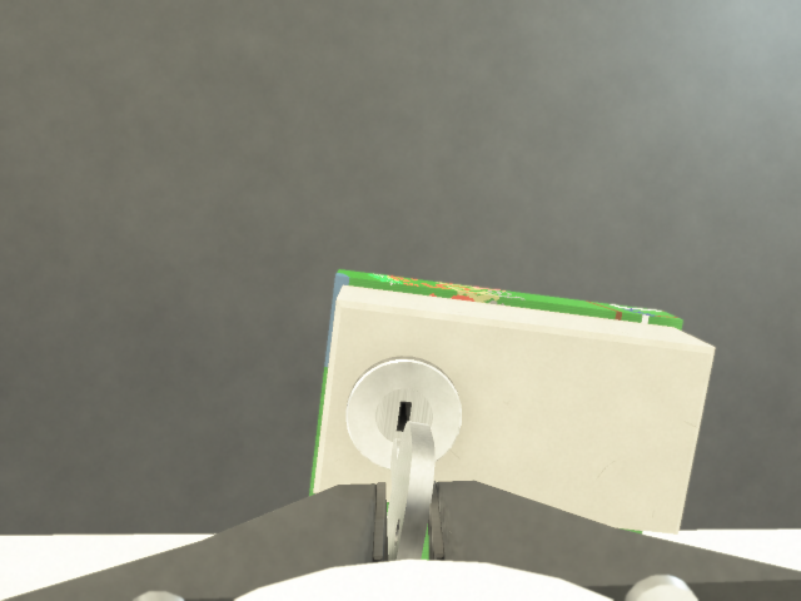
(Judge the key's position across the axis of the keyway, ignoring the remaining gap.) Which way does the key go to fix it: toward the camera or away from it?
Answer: Toward the camera, 1.3 mm.
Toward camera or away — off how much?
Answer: 1.3 mm away from the camera.
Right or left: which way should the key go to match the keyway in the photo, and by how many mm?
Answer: Right, 1.5 mm
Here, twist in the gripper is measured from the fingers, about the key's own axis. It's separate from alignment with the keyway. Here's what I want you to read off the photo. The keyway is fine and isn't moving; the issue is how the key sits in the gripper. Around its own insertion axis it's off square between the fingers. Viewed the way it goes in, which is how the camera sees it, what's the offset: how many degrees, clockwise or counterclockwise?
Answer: 12 degrees clockwise
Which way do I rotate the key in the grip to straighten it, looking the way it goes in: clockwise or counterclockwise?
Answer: counterclockwise
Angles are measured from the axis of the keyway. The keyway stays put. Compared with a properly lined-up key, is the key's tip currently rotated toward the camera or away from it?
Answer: The tip is rotated 2° away from the camera.
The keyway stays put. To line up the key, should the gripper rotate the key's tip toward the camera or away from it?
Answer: Rotate the tip 2° toward the camera.
